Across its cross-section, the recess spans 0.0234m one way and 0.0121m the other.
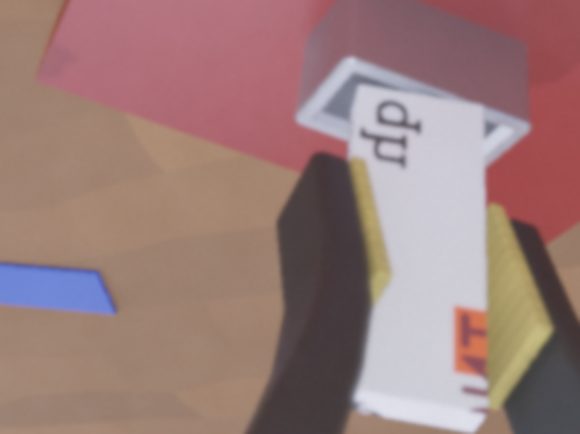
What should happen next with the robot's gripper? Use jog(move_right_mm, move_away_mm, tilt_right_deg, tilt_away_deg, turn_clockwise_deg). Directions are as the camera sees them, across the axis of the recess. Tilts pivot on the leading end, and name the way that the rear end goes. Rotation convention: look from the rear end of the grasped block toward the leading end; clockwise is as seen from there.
jog(-0.8, 5.1, 0, 0, 17)
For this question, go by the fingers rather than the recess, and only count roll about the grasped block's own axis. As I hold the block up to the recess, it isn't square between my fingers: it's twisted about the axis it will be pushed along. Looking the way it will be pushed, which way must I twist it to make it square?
Clockwise
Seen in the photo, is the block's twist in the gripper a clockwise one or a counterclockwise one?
It's a counterclockwise twist.
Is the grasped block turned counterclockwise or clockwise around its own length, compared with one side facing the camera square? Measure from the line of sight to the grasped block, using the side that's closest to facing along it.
Clockwise
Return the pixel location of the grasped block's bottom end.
(416,106)
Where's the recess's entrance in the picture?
(410,125)
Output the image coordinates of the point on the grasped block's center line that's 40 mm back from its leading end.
(405,391)
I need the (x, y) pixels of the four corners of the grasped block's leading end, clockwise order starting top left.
(359,83), (482,104), (472,128), (352,108)
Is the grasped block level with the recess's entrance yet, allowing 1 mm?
Yes
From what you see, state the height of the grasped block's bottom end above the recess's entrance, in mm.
0.2 mm
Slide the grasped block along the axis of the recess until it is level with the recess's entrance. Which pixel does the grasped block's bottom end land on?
(416,105)
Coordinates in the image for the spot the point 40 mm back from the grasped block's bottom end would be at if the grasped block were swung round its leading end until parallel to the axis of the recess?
(405,391)
